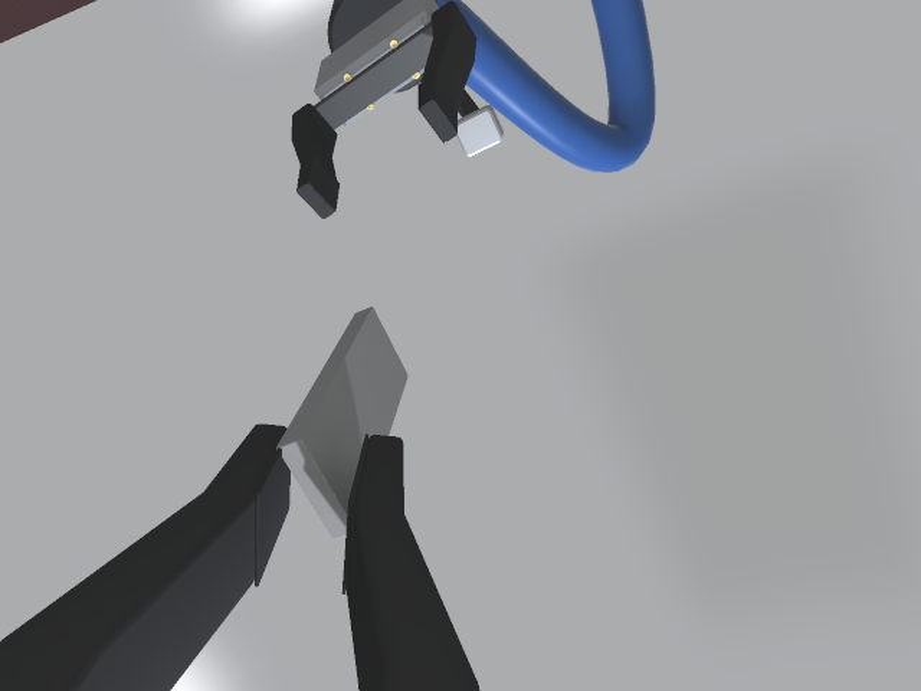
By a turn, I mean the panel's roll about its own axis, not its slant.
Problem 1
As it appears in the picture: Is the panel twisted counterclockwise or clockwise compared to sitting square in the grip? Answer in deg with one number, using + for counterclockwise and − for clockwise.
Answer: +30
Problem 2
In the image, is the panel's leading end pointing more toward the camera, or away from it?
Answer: Away
